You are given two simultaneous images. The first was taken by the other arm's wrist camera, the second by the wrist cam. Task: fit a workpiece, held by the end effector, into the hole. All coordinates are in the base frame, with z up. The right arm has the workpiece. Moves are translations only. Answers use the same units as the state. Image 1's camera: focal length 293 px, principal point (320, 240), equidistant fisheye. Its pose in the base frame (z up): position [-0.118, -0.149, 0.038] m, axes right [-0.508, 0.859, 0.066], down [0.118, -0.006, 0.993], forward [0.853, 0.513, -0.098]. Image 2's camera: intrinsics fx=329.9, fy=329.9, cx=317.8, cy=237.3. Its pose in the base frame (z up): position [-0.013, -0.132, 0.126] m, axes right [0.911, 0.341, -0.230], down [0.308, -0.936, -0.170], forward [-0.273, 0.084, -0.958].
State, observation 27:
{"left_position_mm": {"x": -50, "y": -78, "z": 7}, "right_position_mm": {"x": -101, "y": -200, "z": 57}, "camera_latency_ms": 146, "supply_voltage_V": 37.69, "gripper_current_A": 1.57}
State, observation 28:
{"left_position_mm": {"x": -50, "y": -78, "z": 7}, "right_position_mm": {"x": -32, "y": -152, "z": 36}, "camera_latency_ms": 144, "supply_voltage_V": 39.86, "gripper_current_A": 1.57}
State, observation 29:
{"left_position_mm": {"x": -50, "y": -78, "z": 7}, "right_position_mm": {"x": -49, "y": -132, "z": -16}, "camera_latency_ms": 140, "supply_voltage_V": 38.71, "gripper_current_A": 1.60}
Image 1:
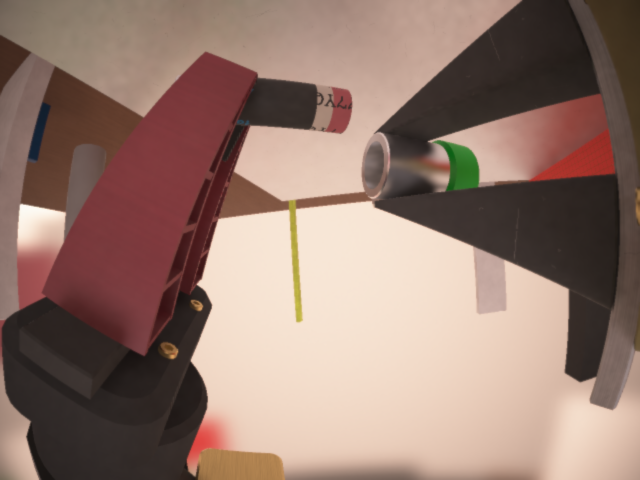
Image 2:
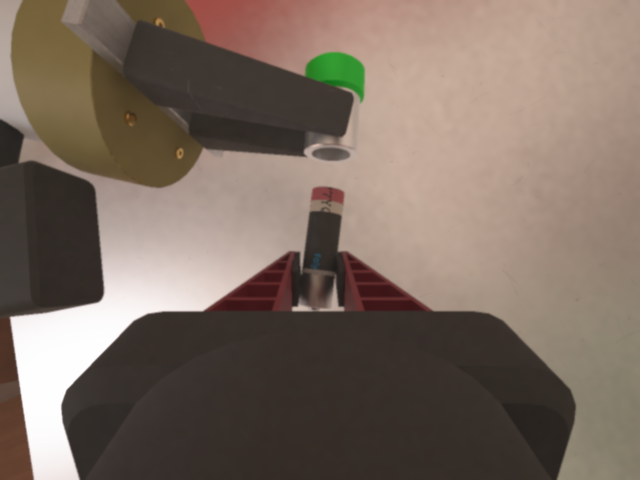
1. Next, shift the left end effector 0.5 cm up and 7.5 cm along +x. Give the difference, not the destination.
{"x": 75, "y": 0, "z": 5}
